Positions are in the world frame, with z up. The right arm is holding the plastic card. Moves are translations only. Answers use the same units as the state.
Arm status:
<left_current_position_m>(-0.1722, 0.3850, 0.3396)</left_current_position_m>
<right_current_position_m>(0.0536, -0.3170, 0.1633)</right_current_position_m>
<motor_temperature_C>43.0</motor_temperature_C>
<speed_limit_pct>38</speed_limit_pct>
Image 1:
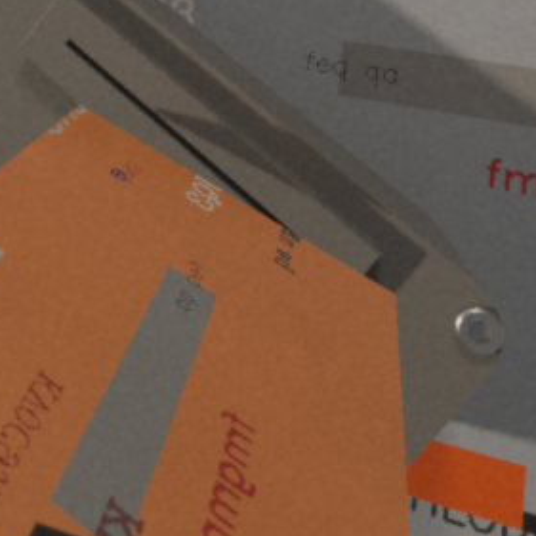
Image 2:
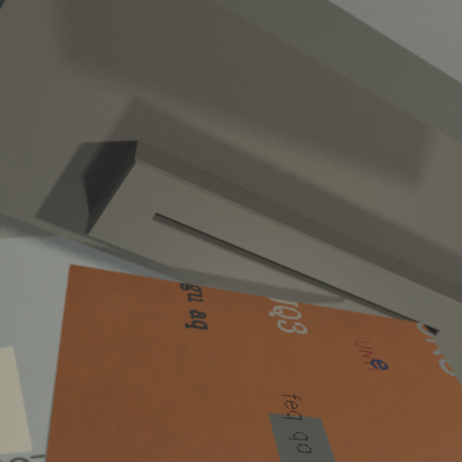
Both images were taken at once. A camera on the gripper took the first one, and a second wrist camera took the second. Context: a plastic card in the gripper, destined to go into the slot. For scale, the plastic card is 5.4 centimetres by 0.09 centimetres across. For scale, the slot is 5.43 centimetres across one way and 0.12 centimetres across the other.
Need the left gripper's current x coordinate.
-0.1722 m
